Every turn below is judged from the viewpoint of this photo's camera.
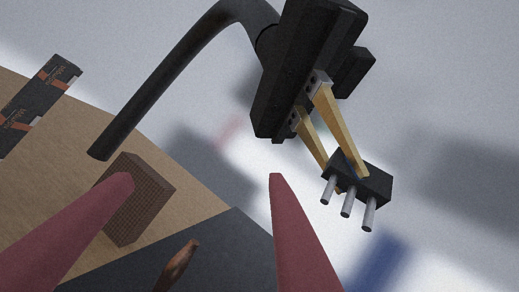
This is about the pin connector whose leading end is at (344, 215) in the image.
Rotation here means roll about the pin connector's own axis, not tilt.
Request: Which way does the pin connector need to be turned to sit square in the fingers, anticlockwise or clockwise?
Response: clockwise
